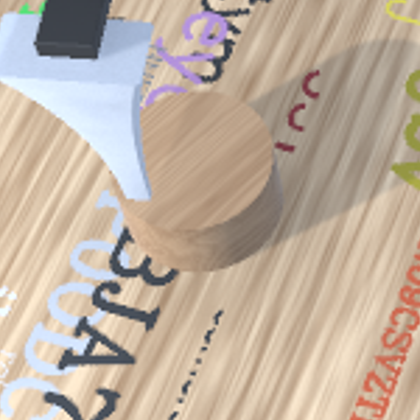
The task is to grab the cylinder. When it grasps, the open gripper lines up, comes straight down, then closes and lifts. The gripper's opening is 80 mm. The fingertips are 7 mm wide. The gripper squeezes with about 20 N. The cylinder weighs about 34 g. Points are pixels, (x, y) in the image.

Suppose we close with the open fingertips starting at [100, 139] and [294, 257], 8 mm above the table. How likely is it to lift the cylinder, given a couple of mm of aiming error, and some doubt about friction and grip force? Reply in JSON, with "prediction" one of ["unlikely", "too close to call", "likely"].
{"prediction": "likely"}
